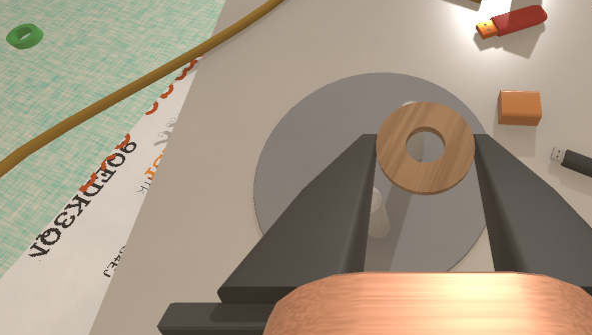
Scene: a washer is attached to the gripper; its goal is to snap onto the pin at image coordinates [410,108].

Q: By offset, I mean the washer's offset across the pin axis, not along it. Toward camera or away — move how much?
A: 32 mm away from the camera.
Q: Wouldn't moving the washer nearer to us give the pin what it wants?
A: No
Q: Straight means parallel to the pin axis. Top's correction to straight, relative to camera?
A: 3° away from the camera.
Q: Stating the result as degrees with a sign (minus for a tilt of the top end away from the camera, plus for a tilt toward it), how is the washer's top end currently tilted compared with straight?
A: +3°
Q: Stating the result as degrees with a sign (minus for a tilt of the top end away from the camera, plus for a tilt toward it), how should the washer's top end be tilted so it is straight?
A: -3°
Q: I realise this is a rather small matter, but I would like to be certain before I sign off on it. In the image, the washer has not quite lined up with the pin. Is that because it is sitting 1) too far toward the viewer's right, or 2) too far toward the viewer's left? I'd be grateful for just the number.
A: 1
